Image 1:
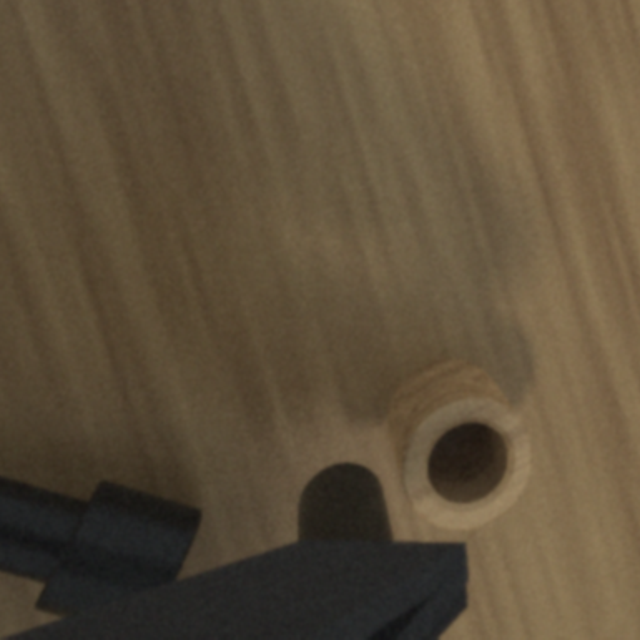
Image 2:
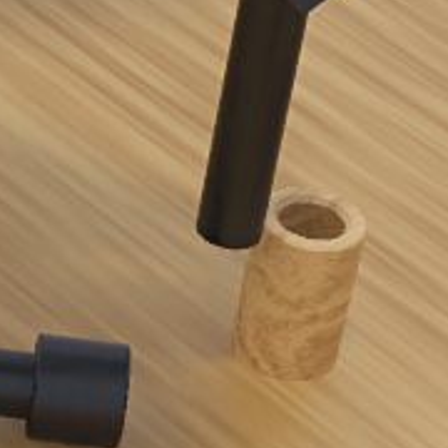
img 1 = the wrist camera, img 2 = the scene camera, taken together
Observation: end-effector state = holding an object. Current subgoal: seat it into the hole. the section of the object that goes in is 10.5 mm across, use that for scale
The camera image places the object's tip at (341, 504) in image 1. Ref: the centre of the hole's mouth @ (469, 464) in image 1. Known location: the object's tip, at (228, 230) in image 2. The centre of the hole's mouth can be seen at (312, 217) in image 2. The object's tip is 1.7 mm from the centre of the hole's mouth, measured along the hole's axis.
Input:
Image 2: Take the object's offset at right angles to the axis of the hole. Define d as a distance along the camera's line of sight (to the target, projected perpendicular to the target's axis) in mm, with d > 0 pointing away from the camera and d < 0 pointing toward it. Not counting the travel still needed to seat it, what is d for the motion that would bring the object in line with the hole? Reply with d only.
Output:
11.0

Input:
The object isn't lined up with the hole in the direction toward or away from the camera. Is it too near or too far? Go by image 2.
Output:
Too near

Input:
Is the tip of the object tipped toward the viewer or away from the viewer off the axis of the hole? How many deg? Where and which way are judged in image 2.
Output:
0.0°
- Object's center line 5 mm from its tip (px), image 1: (342, 517)
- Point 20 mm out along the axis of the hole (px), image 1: (493, 515)
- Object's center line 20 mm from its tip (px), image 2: (250, 121)
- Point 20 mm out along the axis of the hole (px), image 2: (336, 110)
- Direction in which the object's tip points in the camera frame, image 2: [-0.13, 0.80, 0.59]
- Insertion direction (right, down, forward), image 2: [-0.13, 0.80, 0.59]
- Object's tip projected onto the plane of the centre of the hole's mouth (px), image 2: (227, 239)
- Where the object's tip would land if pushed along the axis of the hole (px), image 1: (340, 499)
